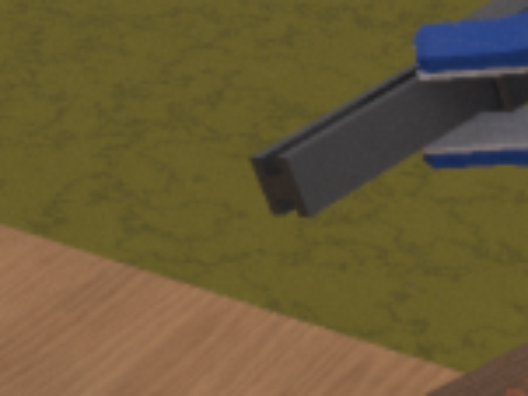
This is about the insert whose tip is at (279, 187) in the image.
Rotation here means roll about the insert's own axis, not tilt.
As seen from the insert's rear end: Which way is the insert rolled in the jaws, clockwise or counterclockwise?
clockwise
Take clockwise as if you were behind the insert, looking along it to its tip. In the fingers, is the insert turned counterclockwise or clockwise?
clockwise
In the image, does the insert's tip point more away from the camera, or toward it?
toward
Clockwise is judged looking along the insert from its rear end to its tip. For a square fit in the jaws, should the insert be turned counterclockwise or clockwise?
counterclockwise
